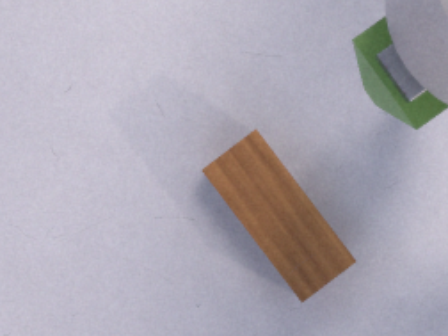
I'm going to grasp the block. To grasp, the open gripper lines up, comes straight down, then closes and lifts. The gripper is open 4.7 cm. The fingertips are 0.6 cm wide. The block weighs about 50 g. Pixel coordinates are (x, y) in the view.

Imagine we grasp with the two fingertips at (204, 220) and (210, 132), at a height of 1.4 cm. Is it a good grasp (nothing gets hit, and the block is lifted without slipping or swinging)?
No.
